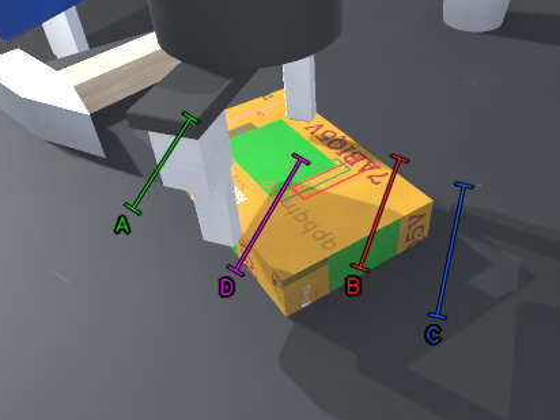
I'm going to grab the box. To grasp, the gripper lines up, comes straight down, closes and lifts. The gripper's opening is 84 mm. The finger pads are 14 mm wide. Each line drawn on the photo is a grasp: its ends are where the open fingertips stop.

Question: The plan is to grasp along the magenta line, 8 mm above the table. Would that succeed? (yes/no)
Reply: no
